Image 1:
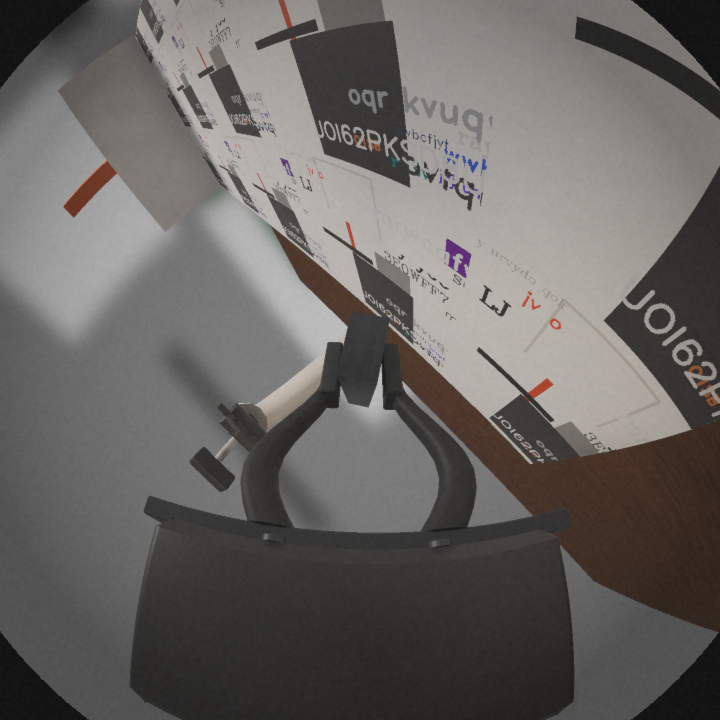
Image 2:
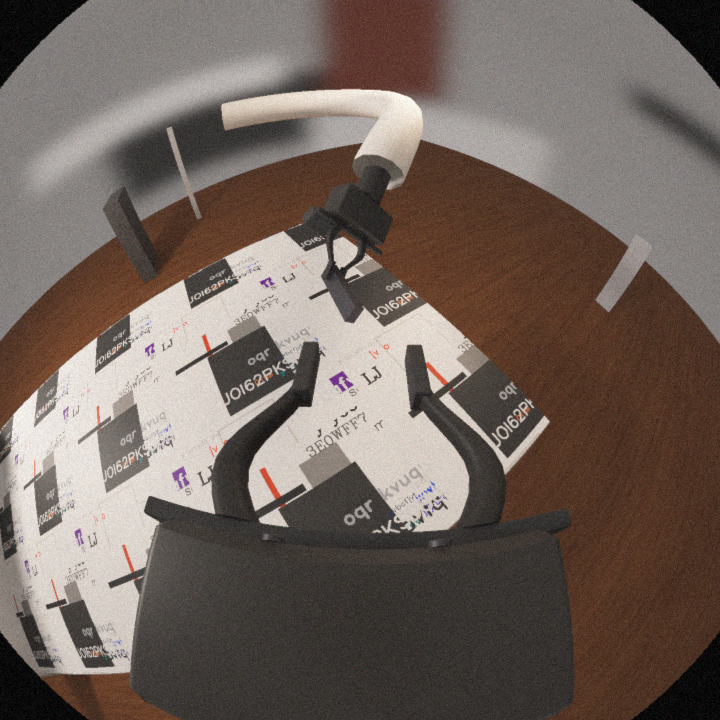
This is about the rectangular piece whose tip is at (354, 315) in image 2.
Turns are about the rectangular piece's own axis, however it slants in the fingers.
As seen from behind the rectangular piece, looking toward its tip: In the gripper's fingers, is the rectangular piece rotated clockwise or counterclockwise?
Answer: clockwise
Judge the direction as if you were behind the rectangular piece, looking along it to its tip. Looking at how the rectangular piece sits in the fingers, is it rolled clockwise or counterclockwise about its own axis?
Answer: clockwise
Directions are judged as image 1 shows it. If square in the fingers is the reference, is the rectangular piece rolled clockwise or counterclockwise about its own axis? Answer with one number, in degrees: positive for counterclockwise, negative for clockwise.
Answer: -10
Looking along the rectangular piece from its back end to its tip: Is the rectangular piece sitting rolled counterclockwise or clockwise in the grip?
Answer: clockwise
